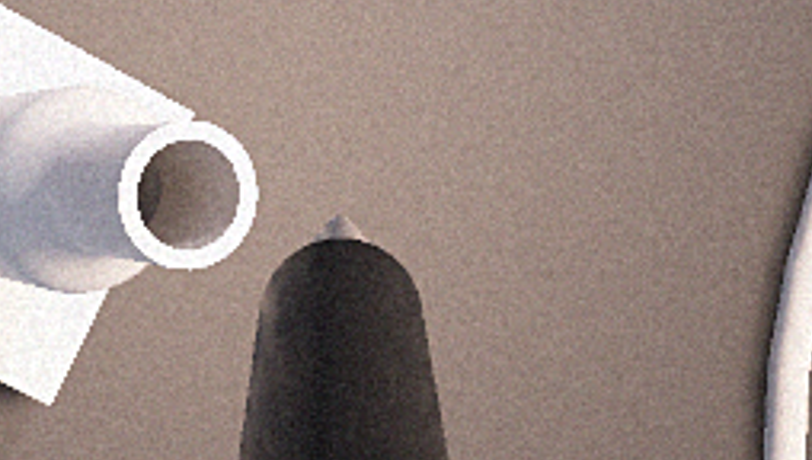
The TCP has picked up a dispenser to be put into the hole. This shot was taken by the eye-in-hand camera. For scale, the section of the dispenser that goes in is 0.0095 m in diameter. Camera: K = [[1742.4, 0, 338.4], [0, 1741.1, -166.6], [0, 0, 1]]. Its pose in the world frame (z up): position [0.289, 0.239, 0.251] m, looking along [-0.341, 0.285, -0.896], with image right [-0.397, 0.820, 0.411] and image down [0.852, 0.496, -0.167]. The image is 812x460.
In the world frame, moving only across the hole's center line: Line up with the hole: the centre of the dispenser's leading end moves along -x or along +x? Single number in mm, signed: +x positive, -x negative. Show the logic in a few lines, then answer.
Move toward the bottom of the picture ≈ -1.9 mm, along [0.93, 0.36, 0.00]
Move to the far side ≈ -3.0 mm, along [-0.36, 0.93, 0.00]
x: -1.9 × 0.93 + -3.0 × -0.36 = -0.7 mm
Final answer: -0.7
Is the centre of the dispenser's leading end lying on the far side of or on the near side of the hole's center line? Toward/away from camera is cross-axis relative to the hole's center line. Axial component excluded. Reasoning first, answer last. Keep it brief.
Tip at [339, 227], hole at [189, 194]
Gap along the axis ≈ 28.0 mm
Pushed straight in, it lands at [217, 216]
Its miss has a component of 30.0 px to the far side
Scale that way ≈ 9.98 px/mm
Offset = 30.0 / 9.98 = 3.0 mm
Final answer: Far side
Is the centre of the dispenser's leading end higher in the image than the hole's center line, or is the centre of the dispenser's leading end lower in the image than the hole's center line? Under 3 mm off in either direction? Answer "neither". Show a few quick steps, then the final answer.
Tip at [339, 227], hole at [189, 194]
Gap along the axis ≈ 28.0 mm
Pushed straight in, it lands at [217, 216]
Its miss has a component of 20.4 px toward the bottom of the picture
Scale that way ≈ 10.85 px/mm
Offset = 20.4 / 10.85 = 1.9 mm
Final answer: neither
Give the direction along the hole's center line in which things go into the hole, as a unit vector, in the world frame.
[0.00, 0.00, -1.00]
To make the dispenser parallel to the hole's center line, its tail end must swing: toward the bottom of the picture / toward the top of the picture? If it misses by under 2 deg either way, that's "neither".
Up
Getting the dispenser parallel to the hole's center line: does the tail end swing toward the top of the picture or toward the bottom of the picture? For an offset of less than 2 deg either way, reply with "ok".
Up
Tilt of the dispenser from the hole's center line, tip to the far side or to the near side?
Far side
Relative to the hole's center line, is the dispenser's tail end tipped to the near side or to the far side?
Near side
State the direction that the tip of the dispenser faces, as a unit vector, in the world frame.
[-0.36, 0.27, -0.89]
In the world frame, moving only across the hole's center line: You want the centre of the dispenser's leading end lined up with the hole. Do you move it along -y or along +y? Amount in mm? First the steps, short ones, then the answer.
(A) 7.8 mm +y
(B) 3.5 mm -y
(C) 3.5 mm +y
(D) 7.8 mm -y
Move toward the bottom of the picture ≈ -1.9 mm, along [0.93, 0.36, 0.00]
Move to the far side ≈ -3.0 mm, along [-0.36, 0.93, 0.00]
y: -1.9 × 0.36 + -3.0 × 0.93 = -3.5 mm
Final answer: B
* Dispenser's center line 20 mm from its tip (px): [340, 299]
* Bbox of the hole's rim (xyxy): [136, 138, 240, 250]
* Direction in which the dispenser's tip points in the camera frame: [0.00, -0.02, 1.00]
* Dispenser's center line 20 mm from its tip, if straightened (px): [457, 237]
